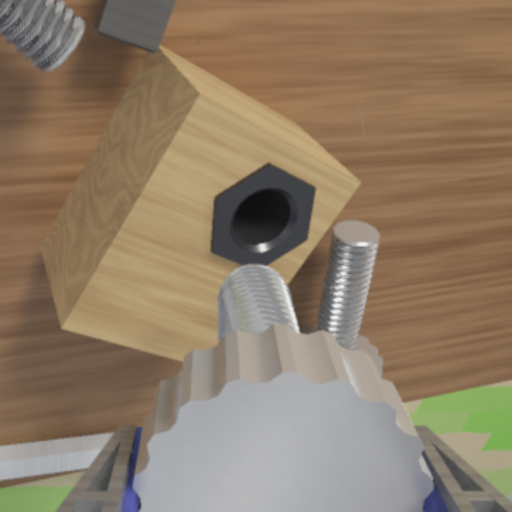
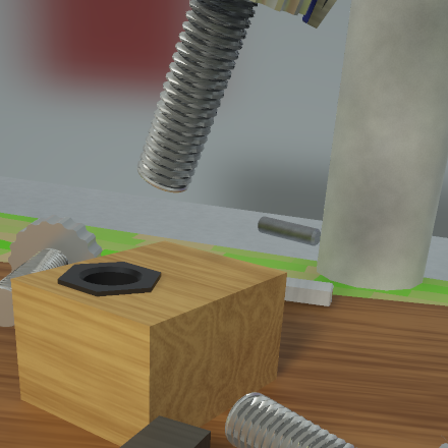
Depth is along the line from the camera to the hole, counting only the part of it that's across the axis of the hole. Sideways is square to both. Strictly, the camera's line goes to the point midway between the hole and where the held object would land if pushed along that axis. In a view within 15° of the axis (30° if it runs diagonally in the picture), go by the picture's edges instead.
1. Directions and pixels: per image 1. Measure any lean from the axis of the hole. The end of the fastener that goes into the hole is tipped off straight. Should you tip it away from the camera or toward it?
toward
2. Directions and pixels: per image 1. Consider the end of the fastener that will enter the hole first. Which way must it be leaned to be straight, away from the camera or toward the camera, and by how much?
Toward the camera, 22.5°
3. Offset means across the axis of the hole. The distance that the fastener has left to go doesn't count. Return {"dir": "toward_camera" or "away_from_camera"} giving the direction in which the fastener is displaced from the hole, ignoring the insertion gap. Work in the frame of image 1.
{"dir": "toward_camera"}
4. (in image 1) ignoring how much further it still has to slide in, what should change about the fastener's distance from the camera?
make it farther
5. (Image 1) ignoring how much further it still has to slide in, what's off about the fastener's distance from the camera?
it's too close
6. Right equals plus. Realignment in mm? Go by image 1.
15.7 mm
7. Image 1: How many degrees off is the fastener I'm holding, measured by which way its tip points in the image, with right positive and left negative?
8.3°
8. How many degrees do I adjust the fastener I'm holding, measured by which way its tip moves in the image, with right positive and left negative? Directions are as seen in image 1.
-8.3°
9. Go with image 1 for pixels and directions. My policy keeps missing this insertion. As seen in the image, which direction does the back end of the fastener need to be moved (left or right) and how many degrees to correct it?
Right, 8.3 degrees
